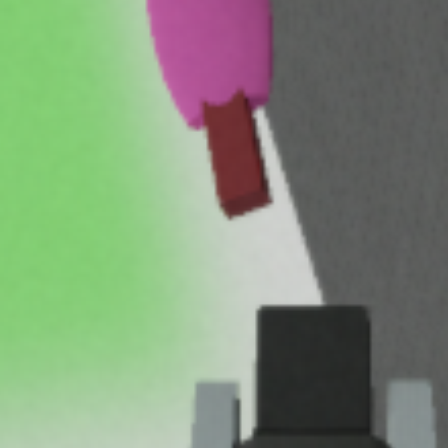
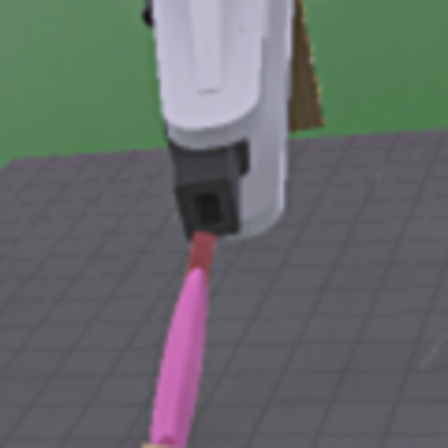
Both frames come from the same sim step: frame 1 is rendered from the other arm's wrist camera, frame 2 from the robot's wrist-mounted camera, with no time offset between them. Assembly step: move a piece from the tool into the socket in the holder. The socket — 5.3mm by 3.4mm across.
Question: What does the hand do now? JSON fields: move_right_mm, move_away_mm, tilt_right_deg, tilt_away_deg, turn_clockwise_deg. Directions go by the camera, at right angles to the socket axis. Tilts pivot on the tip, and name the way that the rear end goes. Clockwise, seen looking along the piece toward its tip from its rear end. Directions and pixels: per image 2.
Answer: {"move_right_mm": 0.7, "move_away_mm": 6.2, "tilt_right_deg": 5, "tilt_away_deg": 9, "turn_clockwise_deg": -19}
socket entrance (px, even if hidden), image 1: (313, 335)
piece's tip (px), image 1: (245, 204)
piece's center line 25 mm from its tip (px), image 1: (211, 21)
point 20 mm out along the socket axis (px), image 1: (313, 171)
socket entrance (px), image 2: (207, 210)
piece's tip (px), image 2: (202, 249)
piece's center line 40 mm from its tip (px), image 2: (168, 440)
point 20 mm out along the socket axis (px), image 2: (208, 307)
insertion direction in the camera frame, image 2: [0.02, -0.66, 0.75]
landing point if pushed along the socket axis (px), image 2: (202, 171)
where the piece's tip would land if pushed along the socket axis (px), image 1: (240, 339)
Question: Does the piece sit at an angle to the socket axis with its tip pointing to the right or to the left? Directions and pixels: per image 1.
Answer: right
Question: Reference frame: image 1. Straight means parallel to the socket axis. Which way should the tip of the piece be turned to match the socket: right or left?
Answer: Left
